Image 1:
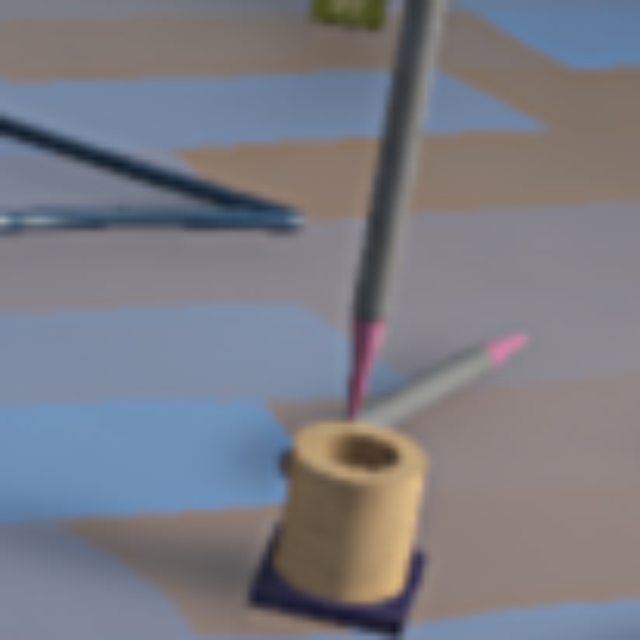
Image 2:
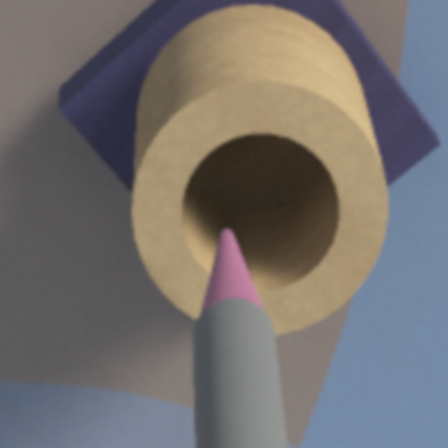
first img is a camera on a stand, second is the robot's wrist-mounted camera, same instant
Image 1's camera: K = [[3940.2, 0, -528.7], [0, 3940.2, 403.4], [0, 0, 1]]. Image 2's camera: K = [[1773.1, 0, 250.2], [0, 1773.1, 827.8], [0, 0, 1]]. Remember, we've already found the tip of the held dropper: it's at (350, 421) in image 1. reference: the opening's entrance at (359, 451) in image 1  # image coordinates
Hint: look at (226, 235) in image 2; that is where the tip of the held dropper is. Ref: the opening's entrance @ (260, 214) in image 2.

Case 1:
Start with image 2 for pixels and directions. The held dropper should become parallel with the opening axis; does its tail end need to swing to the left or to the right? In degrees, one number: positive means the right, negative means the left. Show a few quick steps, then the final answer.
Leading end at (226, 235)
30 mm back along its center line: (237, 398)
If it were straight, that would be at (236, 398)
The difference has a component of 1.3 px to the right
At about 14.56 px/mm, that's 1.3 / 14.56 = 0.1 mm
Its tail end leans asin(0.1 / 30) = 0° that way
=> 0

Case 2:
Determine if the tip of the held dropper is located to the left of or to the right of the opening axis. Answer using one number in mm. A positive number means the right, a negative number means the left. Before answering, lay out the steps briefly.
Leading end at (226, 235), opening at (260, 214)
Gap along the axis ≈ 4.3 mm
Pushed straight in, it lands at (225, 216)
Its miss has a component of 35.3 px to the left
Scale that way ≈ 11.96 px/mm
Offset = 35.3 / 11.96 = 3.0 mm
=> -3.0
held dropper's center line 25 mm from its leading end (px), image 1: (375, 283)
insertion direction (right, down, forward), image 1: [-0.05, 0.89, 0.45]
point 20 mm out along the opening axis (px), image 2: (270, 311)
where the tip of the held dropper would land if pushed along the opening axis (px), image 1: (346, 444)
